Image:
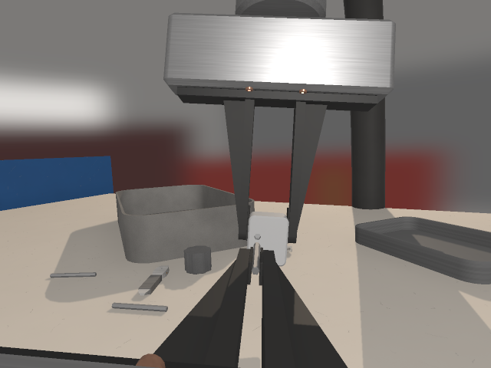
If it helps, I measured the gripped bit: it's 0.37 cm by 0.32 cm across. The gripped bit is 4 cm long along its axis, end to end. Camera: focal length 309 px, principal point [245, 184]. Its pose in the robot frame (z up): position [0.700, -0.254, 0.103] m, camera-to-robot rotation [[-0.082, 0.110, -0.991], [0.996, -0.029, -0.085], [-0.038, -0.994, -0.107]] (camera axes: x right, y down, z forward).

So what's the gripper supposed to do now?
It's lined up and straight, so slide it straight in.
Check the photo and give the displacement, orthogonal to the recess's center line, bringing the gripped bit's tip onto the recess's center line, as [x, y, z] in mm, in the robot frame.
[0.0, 0.0, 0.0]
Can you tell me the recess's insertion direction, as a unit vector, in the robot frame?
[-1.00, -0.03, -0.03]
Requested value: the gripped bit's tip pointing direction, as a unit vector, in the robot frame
[-1.00, -0.03, -0.03]
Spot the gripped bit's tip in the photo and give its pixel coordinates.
[257, 245]
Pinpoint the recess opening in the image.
[257, 236]
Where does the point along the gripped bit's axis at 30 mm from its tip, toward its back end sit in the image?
[255, 263]
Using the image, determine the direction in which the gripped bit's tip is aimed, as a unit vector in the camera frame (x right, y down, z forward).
[0.05, -0.08, 1.00]
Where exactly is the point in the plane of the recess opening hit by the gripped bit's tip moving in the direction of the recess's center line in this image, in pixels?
[257, 236]
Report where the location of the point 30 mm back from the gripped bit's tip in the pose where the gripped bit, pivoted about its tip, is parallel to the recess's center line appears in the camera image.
[255, 263]
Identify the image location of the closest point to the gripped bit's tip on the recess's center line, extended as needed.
[257, 245]
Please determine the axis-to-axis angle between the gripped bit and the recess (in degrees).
0.0°
